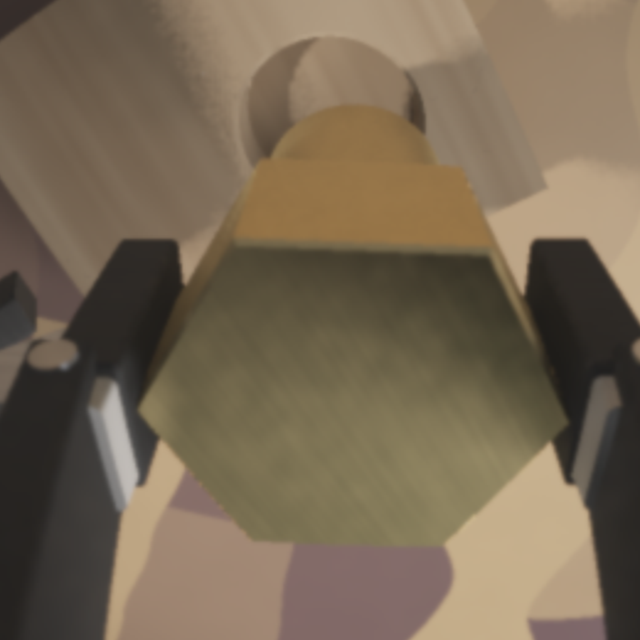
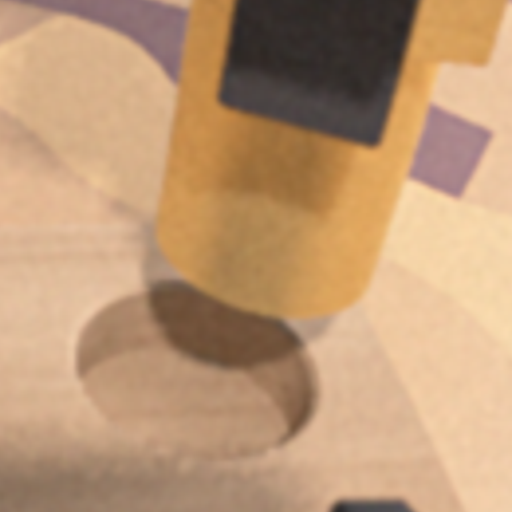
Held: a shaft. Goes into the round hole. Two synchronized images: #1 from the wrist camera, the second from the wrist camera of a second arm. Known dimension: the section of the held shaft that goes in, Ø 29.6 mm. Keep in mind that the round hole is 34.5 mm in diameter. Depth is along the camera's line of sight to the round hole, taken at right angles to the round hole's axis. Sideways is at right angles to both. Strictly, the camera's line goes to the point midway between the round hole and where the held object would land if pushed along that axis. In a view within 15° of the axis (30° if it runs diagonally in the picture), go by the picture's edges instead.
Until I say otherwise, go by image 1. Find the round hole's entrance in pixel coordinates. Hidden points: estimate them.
(329, 127)

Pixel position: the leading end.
(354, 190)

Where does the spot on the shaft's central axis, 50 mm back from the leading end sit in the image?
(354, 369)

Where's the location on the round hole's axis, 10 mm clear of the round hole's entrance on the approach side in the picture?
(327, 143)

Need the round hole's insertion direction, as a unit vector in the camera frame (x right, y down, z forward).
[0.00, -0.44, 0.90]

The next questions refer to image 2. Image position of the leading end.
(265, 243)

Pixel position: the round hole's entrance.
(196, 363)

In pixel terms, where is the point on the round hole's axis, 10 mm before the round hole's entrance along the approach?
(209, 309)

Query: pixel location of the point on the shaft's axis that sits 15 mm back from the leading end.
(289, 147)

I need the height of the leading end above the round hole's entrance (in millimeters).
20 mm

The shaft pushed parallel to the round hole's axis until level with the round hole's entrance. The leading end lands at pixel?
(236, 352)

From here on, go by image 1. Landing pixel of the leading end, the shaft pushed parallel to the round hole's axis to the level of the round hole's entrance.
(354, 152)

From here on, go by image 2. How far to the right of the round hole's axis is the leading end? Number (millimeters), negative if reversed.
5

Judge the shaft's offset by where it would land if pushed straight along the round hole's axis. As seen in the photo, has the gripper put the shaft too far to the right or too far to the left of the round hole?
It has put it too far to the right.

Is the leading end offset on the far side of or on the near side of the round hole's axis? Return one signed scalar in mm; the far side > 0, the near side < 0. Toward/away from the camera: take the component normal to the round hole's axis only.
5

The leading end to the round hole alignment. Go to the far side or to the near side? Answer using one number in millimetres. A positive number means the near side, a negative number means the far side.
5

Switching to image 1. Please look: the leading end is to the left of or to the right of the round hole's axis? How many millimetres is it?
Right, 5 mm

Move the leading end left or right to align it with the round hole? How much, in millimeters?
Left, 5 mm
